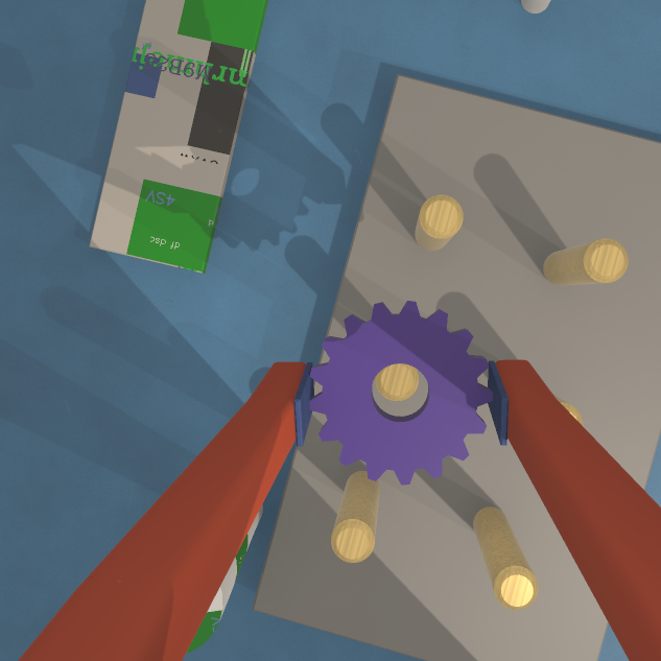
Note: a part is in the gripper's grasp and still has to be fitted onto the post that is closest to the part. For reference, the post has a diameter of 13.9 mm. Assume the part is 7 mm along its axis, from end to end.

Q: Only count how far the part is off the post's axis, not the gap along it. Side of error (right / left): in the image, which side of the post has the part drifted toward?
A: Right
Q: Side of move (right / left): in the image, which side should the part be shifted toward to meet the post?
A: Left
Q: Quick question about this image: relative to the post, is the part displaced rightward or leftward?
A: It's displaced rightward.
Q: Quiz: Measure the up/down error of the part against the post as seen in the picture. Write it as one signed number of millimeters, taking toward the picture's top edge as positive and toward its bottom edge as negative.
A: +2 mm
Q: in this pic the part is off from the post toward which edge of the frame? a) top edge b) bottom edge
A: a
